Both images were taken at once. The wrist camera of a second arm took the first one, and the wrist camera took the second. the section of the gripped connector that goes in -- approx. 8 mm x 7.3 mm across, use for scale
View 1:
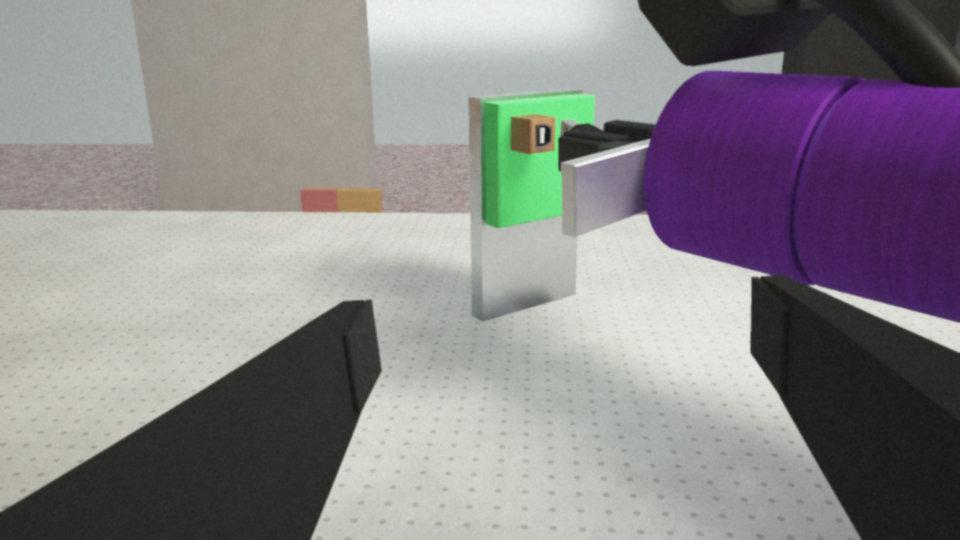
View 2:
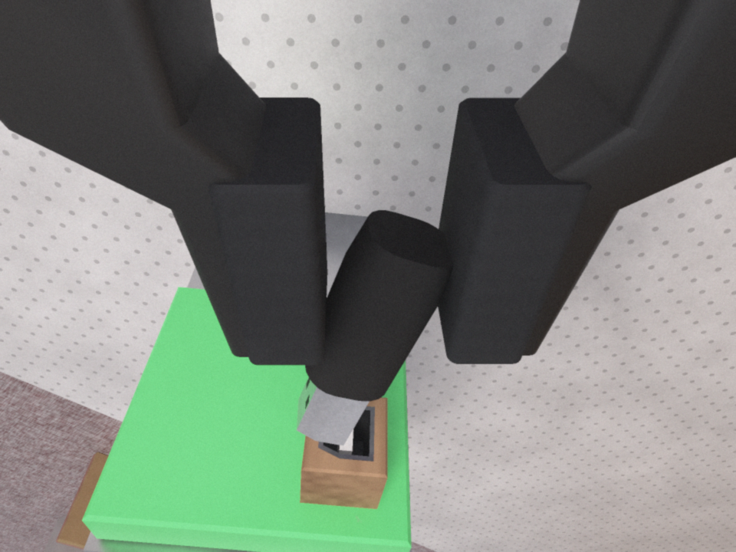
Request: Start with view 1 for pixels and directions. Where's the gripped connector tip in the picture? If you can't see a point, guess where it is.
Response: (567, 128)
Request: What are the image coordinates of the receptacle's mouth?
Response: (543, 135)
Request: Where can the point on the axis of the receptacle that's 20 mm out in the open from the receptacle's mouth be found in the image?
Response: (574, 141)
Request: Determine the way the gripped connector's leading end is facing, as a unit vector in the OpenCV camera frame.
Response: [-0.36, -0.44, 0.82]
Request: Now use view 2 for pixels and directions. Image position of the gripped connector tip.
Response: (319, 419)
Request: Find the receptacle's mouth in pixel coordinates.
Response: (347, 430)
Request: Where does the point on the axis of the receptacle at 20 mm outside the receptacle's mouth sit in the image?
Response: (358, 364)
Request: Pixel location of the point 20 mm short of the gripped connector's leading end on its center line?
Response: (365, 329)
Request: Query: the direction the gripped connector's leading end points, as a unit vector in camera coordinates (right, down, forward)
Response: [-0.34, 0.76, 0.56]
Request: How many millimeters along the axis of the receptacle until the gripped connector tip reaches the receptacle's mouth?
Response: 10.2 mm
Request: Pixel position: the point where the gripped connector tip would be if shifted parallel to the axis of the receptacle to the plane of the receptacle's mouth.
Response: (317, 449)
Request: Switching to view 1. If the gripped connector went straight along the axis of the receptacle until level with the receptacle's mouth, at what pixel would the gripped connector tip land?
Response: (552, 125)
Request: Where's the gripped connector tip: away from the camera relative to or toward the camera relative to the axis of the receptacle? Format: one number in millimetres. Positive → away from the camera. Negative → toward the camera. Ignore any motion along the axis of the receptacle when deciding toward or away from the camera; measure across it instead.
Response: 3.9
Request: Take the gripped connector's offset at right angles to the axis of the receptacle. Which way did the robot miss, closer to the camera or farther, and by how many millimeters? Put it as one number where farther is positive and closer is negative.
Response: +3.9 mm
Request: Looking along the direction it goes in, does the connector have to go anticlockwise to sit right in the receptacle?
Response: No
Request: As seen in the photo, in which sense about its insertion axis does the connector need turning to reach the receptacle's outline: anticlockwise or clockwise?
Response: clockwise
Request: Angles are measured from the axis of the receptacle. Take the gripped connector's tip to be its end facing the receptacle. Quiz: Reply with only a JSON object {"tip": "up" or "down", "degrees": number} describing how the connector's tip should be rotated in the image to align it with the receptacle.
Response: {"tip": "down", "degrees": 11.6}
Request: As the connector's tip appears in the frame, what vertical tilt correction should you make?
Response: Tip tilted down
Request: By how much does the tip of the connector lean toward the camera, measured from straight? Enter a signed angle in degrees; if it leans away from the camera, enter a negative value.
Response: -12.3°
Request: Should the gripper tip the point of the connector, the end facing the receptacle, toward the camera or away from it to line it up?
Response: Toward the camera
